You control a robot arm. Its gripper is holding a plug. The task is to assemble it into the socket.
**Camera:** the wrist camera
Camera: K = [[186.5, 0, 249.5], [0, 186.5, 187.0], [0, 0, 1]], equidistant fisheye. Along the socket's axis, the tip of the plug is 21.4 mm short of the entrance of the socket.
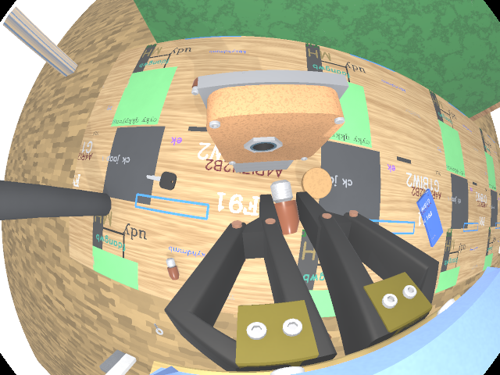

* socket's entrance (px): (263, 146)
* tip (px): (279, 181)
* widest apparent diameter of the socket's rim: 22 px
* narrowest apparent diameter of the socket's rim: 7 px
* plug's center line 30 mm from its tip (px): (287, 226)
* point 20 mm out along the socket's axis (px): (266, 177)
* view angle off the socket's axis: 70.7 degrees
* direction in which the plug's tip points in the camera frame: [-0.17, -0.98, 0.14]
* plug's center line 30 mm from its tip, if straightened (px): (282, 226)
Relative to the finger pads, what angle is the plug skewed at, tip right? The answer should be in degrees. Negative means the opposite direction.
-6.0
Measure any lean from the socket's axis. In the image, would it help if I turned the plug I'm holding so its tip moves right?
Yes
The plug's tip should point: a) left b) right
b
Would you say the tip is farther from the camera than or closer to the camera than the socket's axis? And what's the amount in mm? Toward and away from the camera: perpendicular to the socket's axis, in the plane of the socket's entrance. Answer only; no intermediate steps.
farther, 11 mm
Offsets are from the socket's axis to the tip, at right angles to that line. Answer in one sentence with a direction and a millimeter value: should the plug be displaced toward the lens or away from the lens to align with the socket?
It should be displaced 11 mm toward the lens.
